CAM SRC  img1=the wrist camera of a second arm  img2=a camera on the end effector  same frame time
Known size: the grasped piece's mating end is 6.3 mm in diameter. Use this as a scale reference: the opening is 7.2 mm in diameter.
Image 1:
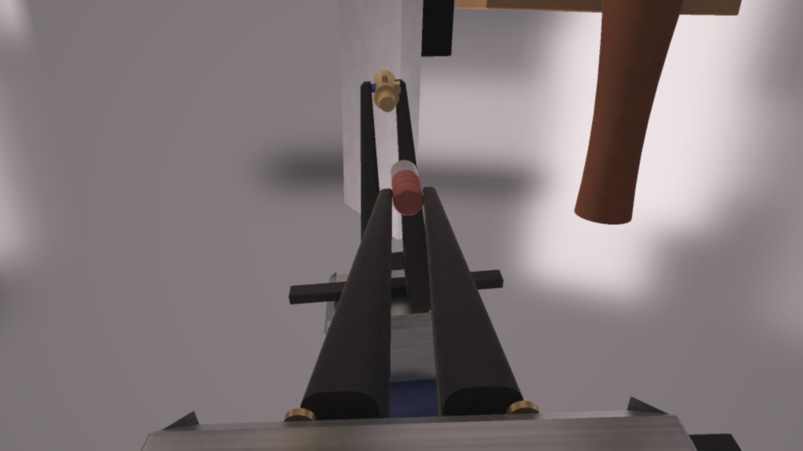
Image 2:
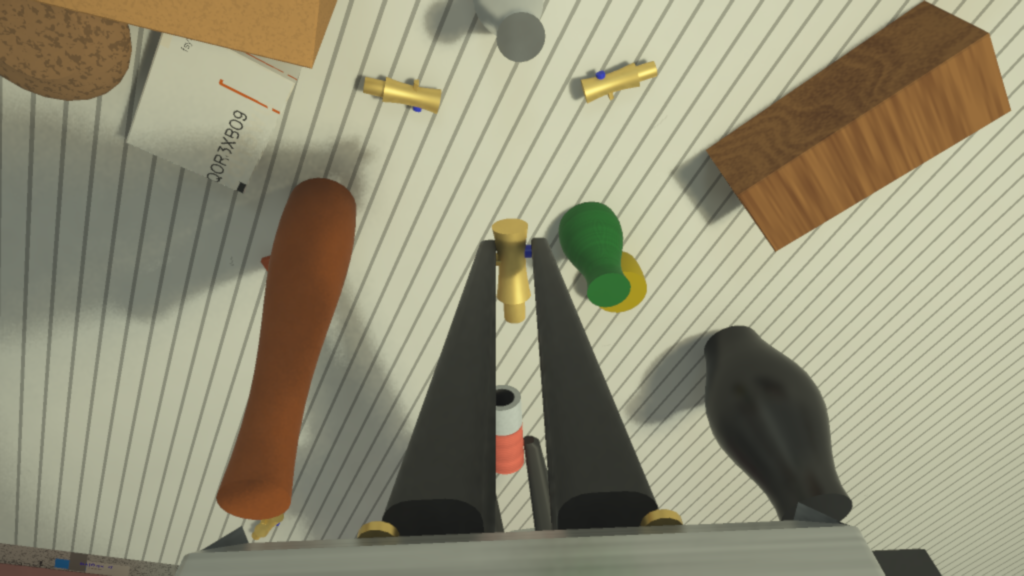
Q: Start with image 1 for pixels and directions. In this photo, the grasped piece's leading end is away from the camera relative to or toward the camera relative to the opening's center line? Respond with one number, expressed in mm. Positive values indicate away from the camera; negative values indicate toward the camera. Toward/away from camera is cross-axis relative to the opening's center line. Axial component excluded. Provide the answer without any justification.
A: -24.4

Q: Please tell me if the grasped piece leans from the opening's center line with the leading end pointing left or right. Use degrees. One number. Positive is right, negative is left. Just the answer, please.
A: -0.1

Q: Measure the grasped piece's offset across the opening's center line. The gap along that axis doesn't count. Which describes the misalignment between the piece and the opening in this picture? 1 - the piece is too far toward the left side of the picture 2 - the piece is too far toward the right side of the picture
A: 1

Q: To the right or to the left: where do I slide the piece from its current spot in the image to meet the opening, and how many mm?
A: To the right, 2.3 mm
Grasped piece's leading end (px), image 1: (387, 104)
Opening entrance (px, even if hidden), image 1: (403, 172)
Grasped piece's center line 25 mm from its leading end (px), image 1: (384, 85)
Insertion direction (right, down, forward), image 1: [0.07, 0.52, -0.85]
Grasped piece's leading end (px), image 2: (514, 317)
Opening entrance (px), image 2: (501, 397)
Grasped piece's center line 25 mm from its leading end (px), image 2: (510, 241)
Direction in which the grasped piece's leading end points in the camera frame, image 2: [0.05, 0.86, 0.51]
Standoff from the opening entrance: 9.1 mm
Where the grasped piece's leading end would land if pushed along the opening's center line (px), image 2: (516, 343)
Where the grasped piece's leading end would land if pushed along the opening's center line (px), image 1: (388, 112)

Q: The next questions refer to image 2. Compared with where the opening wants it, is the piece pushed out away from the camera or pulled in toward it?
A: Pushed out

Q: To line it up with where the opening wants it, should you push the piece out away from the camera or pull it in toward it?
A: Pull in
